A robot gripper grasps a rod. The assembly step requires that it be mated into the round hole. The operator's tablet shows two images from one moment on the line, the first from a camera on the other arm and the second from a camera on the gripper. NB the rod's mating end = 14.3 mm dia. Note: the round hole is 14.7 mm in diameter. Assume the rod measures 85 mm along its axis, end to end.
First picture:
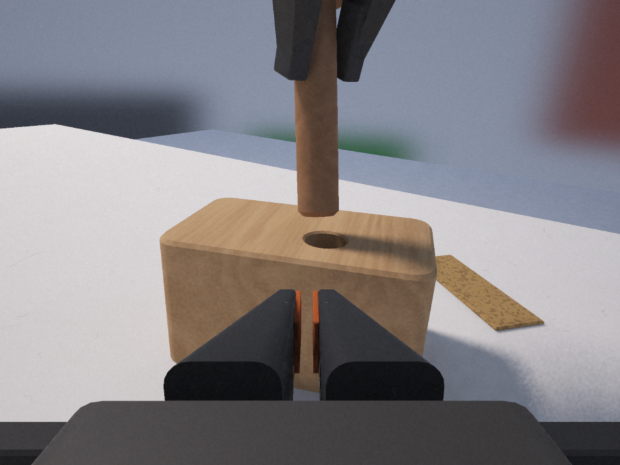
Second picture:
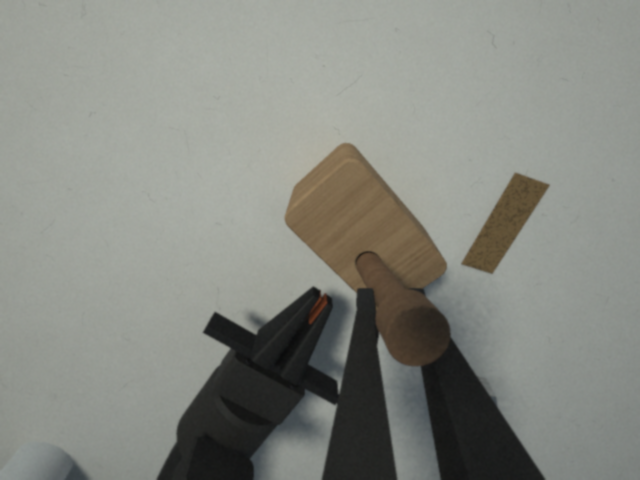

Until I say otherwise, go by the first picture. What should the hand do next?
Tilt the rod's rear end 5 degrees right and 13 degrees closer to the camera, pivoting on its tip. Move the rod 3.0 mm right and 2.3 mm closer to the camera. Then slide it straight in.
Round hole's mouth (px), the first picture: (325,239)
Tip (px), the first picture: (318,215)
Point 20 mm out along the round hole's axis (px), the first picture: (329,183)
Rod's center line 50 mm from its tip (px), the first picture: (315,63)
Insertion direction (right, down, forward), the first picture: [-0.05, 0.93, 0.37]
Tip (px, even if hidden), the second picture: (368,264)
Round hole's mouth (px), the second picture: (368,263)
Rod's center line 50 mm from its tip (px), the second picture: (390,297)
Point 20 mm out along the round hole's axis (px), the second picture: (371,281)
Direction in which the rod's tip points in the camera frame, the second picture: [-0.05, -0.21, 0.98]
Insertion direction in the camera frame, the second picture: [0.02, -0.43, 0.90]
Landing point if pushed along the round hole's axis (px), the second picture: (366,257)
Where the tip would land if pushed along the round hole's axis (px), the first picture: (317,236)
